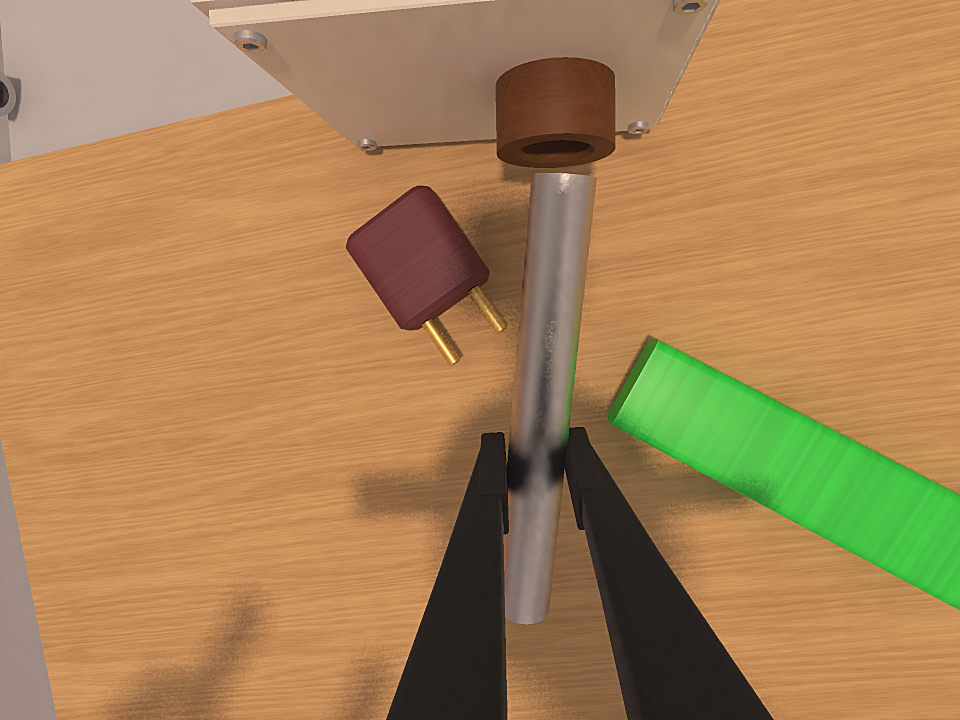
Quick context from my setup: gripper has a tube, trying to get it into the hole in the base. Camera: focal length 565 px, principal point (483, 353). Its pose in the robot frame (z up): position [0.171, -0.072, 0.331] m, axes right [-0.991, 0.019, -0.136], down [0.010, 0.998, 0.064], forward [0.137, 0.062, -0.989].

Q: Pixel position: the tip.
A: (564, 176)

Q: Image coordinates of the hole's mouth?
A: (555, 152)

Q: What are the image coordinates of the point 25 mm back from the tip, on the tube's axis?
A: (554, 276)

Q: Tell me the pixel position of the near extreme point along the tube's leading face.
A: (563, 173)

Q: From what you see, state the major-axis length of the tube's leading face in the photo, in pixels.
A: 65

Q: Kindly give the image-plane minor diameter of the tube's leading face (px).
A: 6

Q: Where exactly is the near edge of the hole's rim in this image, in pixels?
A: (554, 142)

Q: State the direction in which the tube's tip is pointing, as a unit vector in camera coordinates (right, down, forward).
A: [0.07, -0.97, -0.23]

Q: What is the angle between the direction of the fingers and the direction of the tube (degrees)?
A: 84

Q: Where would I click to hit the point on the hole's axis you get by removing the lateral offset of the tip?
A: (555, 180)

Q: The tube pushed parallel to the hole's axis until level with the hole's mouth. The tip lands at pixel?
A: (563, 148)

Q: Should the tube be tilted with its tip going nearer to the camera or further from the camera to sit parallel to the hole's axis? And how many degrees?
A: 9 degrees further

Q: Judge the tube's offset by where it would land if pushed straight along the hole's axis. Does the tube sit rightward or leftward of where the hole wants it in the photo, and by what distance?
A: Rightward, 2.1 mm

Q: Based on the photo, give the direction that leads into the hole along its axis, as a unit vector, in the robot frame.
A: [0.00, -1.00, 0.00]

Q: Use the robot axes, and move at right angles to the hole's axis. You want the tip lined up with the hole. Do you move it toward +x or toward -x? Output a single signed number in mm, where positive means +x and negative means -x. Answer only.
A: 2.1

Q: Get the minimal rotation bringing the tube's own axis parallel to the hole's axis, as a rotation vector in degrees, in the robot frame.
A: [9, 0, 6]

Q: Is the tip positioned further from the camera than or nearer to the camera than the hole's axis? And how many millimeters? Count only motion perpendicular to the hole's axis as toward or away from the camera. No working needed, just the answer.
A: 3.3 mm nearer

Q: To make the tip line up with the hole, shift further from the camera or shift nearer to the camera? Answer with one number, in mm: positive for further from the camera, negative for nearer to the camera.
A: 3.3

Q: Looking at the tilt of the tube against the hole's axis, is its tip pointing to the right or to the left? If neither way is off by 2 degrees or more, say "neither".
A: right

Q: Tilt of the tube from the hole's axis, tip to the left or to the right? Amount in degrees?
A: 6 degrees right

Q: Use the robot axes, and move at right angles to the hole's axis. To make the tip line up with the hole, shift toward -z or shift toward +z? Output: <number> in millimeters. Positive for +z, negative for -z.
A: -3.3

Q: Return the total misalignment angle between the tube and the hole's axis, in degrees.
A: 11
